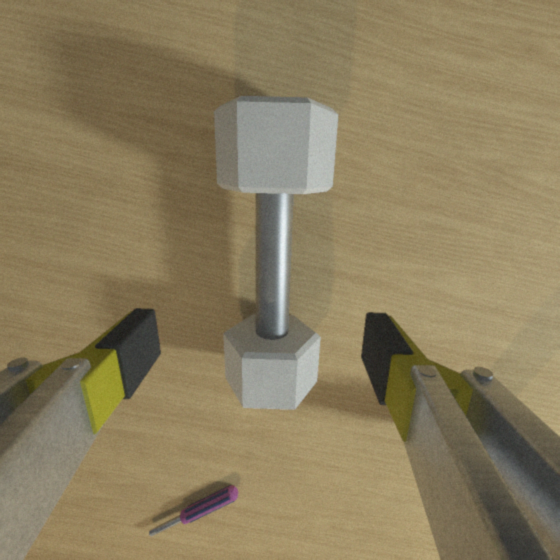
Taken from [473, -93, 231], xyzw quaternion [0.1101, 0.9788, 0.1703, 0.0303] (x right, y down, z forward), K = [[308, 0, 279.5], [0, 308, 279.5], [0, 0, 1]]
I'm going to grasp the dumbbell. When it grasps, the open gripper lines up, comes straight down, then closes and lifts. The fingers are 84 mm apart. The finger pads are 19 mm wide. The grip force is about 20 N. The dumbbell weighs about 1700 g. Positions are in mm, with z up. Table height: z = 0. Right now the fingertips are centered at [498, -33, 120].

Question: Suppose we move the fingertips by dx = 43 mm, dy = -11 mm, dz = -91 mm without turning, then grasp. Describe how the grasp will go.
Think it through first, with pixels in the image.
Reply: Open fingertips: [146, 264] and [267, 266]
Their height above the table: 29 mm
Way in: a finger hits the dumbbell at [272, 257].
Answer: A finger hits the dumbbell on the way in.

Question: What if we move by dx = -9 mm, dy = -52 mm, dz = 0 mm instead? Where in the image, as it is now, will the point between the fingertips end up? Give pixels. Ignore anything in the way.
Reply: [249, 202]

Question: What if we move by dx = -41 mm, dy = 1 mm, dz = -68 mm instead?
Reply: [334, 266]

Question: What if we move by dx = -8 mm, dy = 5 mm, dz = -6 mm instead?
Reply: [280, 332]

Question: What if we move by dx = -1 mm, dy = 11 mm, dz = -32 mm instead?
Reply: [272, 319]

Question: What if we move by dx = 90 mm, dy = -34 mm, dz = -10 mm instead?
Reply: [42, 293]

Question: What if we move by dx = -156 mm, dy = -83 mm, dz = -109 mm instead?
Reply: [490, 76]

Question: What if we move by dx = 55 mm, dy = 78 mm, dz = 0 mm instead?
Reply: [194, 485]

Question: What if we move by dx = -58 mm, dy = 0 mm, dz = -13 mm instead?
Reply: [392, 293]
